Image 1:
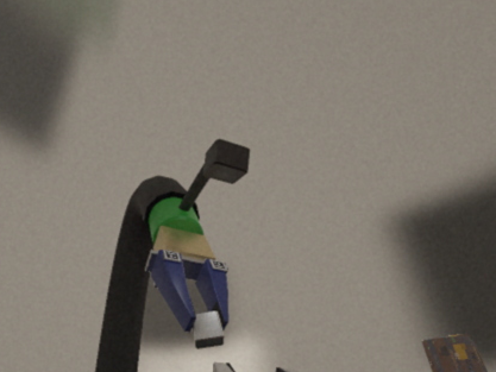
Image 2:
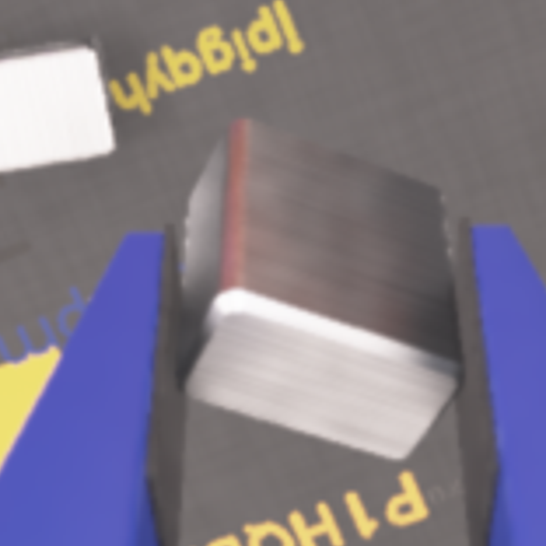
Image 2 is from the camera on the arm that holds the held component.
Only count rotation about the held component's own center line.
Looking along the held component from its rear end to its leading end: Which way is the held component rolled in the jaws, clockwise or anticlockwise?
clockwise
